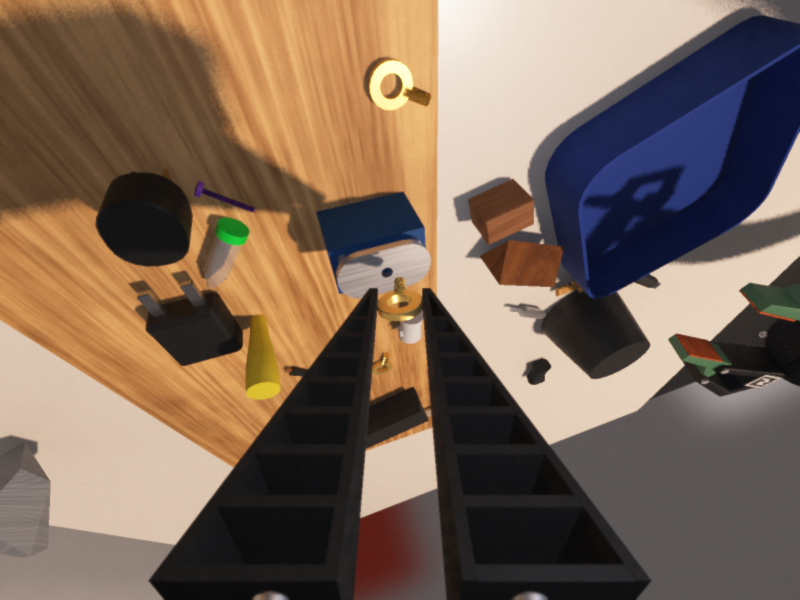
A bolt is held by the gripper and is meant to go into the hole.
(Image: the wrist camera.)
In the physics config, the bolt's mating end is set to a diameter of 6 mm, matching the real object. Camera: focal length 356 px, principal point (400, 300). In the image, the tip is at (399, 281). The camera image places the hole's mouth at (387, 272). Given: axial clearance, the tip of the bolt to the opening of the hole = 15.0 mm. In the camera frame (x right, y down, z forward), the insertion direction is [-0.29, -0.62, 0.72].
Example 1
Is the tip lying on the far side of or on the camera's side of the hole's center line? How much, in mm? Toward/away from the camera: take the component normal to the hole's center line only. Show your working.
Tip at (399, 281), hole at (387, 272)
Gap along the axis ≈ 15.0 mm
Pushed straight in, it lands at (391, 264)
Its miss has a component of 5.4 px towards the camera
Scale that way ≈ 1.53 px/mm
Offset = 5.4 / 1.53 = 3.5 mm
So: camera's side, 3.5 mm
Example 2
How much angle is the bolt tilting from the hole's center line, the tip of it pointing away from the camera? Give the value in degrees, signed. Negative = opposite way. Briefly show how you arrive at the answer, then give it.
Tip at (399, 281)
30 mm back along its center line: (399, 316)
If it were straight, that would be at (420, 324)
The difference has a component of 12.5 px towards the camera
At about 1.65 px/mm, that's 12.5 / 1.65 = 7.6 mm
Its rear end leans asin(7.6 / 30) = 15° that way, so its tip points away from the camera
So: +15
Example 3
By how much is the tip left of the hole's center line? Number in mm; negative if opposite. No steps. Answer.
-3.7
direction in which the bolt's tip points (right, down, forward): [0.00, -0.52, 0.86]
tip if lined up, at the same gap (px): (395, 290)
